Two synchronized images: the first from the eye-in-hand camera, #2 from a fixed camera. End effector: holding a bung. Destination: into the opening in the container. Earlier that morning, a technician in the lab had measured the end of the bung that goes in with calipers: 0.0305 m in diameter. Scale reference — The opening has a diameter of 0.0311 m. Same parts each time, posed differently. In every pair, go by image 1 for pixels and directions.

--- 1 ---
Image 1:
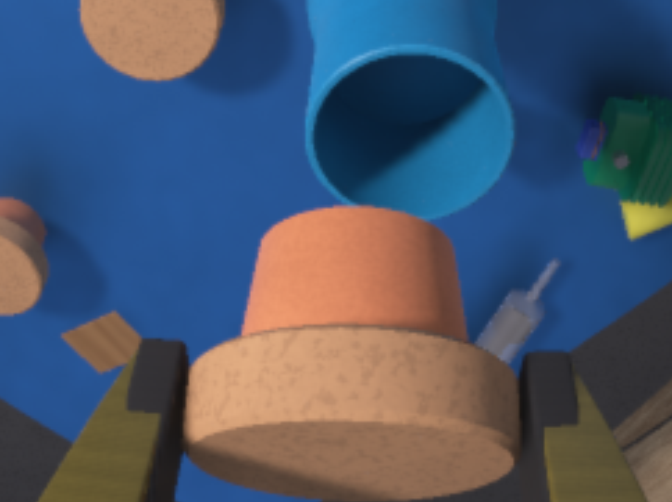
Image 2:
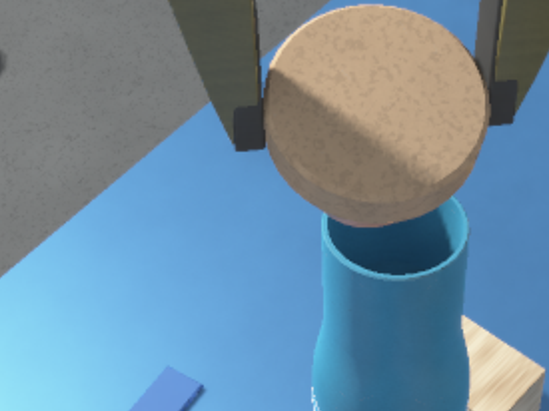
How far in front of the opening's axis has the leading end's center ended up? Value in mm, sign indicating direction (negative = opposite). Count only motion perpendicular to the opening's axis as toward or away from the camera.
-4.6

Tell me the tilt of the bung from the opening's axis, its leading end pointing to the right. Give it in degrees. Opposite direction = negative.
1

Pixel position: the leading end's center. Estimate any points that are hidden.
(357, 256)

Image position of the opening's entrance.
(410, 140)

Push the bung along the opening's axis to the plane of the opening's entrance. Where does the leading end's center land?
(360, 164)

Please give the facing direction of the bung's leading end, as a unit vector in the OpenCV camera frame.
[0.04, -0.77, 0.63]

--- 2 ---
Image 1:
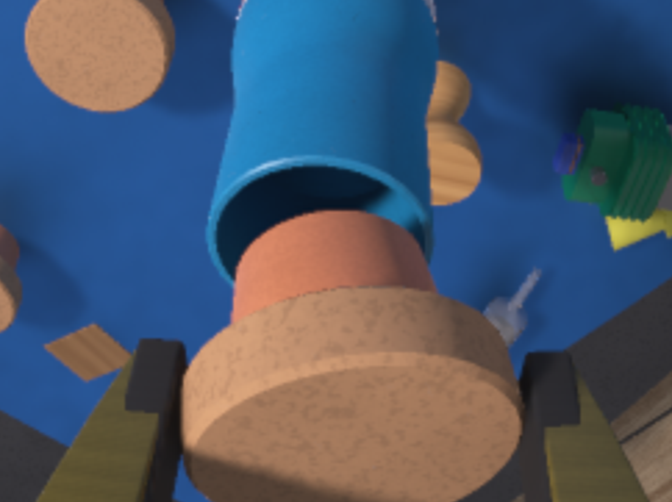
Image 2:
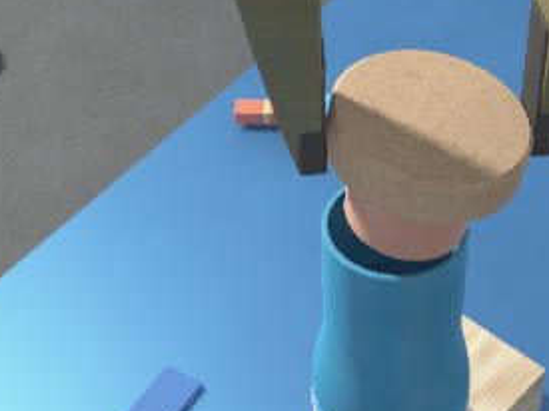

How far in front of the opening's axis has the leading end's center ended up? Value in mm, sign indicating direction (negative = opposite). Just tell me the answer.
-1.5

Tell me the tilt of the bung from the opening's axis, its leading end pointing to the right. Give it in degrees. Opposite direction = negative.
-9

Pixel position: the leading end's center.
(330, 277)

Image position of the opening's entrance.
(319, 247)

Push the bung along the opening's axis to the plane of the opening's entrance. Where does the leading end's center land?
(332, 255)

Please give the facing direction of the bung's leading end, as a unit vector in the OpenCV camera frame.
[-0.10, -0.58, 0.81]

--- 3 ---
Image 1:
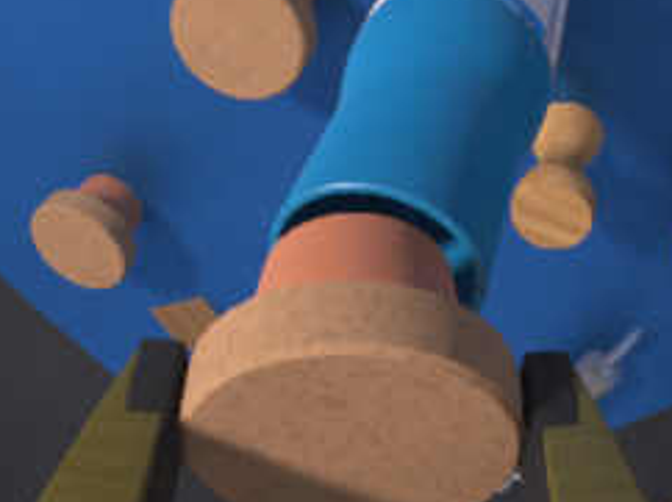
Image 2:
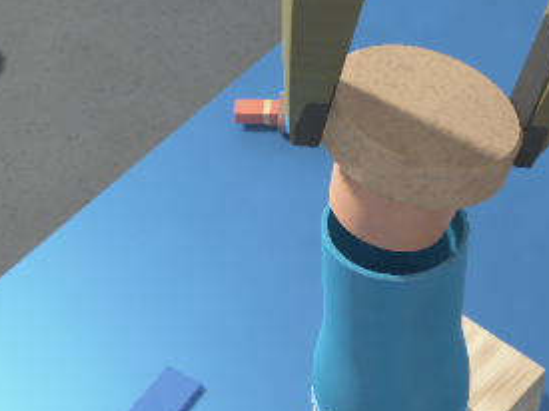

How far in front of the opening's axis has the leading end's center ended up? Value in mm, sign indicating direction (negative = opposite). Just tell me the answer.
1.0

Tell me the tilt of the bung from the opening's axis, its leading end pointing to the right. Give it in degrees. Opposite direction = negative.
-14

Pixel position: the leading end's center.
(357, 283)

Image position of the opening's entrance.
(374, 273)

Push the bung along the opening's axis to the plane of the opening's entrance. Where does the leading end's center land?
(364, 264)

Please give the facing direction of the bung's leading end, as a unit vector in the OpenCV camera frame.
[0.05, -0.54, 0.84]

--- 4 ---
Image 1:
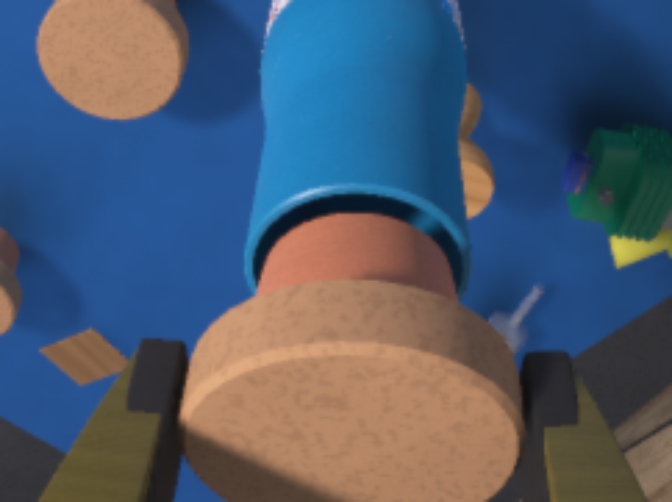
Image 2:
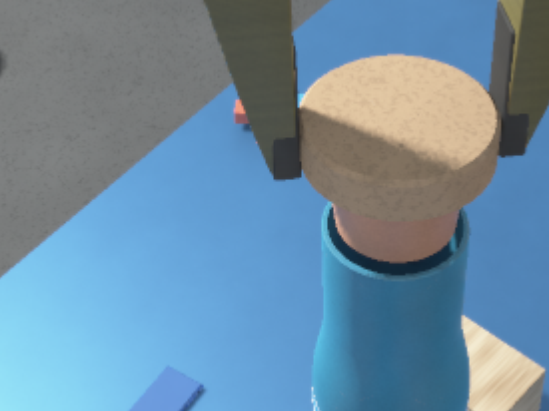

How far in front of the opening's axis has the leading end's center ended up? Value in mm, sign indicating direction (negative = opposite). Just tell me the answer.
0.0

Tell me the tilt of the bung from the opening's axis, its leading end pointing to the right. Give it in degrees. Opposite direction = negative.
0

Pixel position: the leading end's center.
(357, 283)

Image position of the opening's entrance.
(357, 273)

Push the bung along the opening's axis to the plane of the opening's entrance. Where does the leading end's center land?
(357, 273)

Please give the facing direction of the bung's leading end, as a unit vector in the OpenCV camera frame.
[0.05, -0.54, 0.84]
